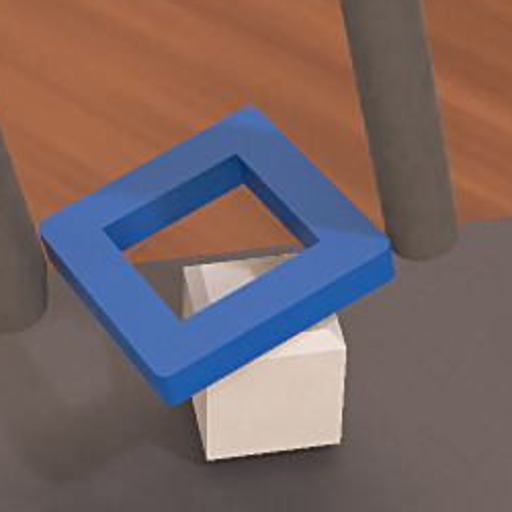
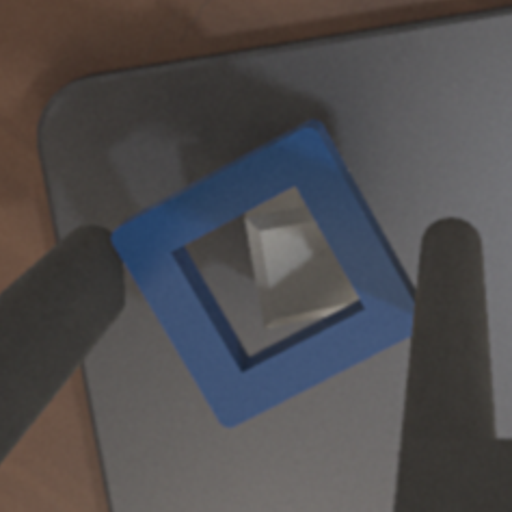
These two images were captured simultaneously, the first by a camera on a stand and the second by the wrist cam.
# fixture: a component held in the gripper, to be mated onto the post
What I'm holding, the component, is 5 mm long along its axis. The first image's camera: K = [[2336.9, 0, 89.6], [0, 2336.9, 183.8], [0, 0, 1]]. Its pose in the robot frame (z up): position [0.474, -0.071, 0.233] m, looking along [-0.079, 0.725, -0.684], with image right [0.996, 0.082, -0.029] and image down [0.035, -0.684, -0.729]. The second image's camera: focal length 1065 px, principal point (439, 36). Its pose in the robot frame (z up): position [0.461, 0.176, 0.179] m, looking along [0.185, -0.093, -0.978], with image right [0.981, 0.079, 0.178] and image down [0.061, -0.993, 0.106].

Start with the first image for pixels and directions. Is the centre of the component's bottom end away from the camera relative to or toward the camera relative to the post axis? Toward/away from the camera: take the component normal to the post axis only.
away
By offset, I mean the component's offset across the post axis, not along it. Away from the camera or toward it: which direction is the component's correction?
Toward the camera.
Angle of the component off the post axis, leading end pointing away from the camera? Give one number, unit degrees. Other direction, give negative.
2
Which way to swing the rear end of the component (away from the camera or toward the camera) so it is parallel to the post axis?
away
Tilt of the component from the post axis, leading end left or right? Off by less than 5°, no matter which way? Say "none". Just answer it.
right
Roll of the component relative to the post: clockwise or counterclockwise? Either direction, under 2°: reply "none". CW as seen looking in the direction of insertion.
counterclockwise
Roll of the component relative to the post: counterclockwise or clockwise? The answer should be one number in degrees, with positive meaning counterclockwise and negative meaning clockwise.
20
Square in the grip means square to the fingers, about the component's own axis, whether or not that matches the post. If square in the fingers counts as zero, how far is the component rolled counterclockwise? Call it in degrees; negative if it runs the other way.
27
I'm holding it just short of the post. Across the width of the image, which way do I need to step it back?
To the right.
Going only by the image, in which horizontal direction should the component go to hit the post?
Rightward
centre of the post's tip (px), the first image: (263, 296)
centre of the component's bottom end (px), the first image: (217, 265)
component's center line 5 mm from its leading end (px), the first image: (209, 236)
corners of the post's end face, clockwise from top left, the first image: (200, 265), (305, 252), (328, 329), (219, 342)
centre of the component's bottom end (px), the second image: (274, 267)
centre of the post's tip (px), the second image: (313, 266)
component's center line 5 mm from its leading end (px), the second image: (268, 279)
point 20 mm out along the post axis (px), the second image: (322, 316)
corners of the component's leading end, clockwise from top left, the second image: (119, 221), (318, 115), (429, 312), (233, 413)
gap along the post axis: 4.0 mm
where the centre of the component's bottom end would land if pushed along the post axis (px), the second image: (274, 258)
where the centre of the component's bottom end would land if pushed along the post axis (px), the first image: (217, 288)
